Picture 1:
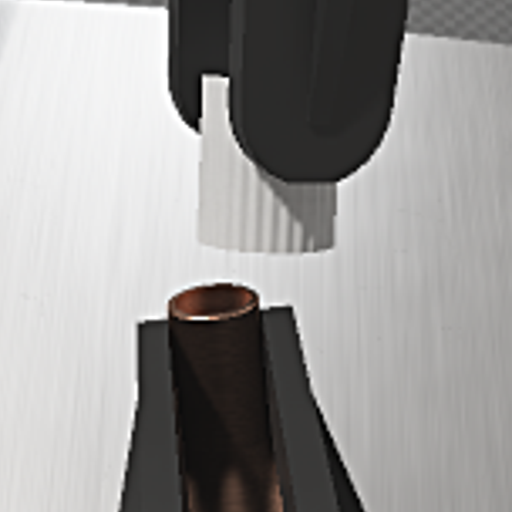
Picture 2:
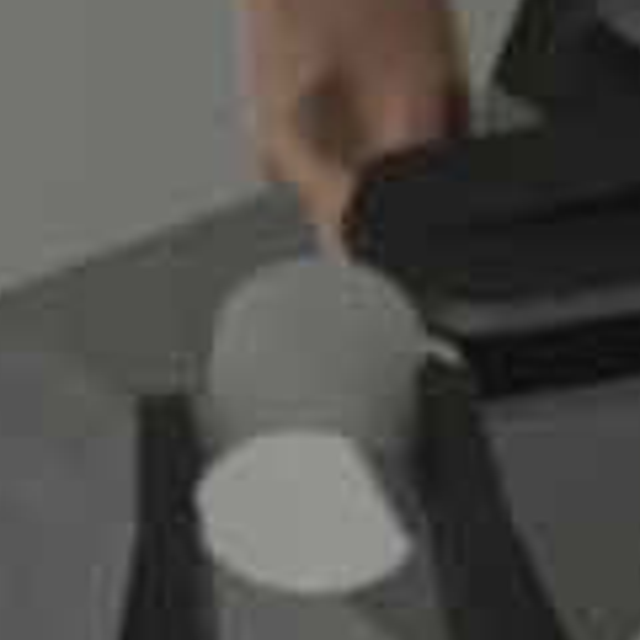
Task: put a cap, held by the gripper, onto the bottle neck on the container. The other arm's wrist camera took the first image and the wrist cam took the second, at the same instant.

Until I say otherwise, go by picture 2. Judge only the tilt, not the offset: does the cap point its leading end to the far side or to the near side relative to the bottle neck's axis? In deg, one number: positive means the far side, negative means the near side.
+11
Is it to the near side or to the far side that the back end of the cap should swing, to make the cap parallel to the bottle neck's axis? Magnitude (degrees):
11° to the far side
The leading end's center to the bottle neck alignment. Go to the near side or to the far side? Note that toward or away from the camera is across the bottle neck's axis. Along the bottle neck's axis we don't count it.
far side
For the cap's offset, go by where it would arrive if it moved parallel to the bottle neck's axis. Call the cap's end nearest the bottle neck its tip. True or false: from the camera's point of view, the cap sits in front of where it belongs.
True
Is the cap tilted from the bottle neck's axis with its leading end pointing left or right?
right
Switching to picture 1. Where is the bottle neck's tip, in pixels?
(212,300)
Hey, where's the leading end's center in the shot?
(265,243)
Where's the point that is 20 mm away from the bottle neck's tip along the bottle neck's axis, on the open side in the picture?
(197,154)
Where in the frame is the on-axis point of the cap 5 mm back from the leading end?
(267,207)
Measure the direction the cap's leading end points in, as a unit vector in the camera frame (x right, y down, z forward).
[-0.04, 0.99, 0.15]
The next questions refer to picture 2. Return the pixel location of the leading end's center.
(319,339)
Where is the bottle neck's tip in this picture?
(403,379)
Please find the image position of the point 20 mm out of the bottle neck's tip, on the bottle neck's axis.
(431,548)
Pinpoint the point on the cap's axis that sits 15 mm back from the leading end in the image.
(312,450)
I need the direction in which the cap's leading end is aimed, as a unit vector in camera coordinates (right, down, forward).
[-0.02, -0.62, 0.79]
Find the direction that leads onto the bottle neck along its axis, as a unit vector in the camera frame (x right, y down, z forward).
[-0.15, -0.75, 0.65]
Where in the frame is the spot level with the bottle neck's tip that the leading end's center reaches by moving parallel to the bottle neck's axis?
(316,313)
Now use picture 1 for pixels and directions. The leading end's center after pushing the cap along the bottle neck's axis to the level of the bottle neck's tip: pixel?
(267,264)
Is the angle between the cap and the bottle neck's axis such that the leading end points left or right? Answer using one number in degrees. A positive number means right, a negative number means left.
-7
